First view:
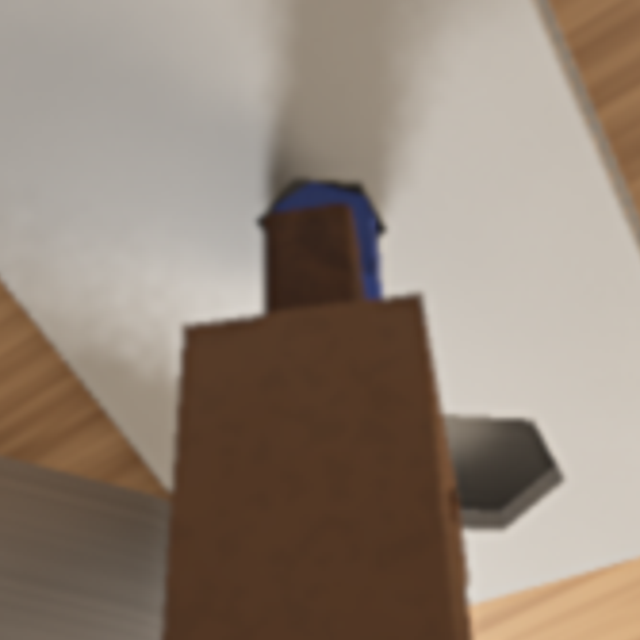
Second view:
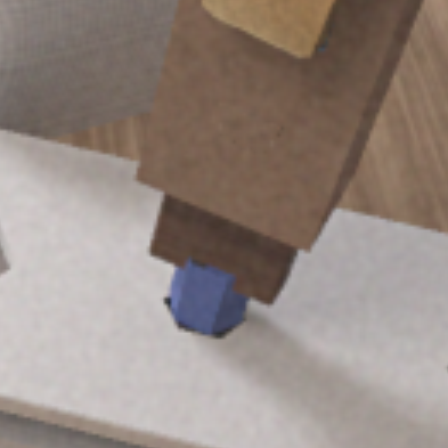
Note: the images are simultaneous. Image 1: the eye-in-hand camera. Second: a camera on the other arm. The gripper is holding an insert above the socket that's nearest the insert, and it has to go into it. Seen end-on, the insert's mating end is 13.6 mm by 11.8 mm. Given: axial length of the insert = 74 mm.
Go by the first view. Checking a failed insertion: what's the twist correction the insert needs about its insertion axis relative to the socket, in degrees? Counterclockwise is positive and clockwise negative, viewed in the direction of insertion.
14.8°
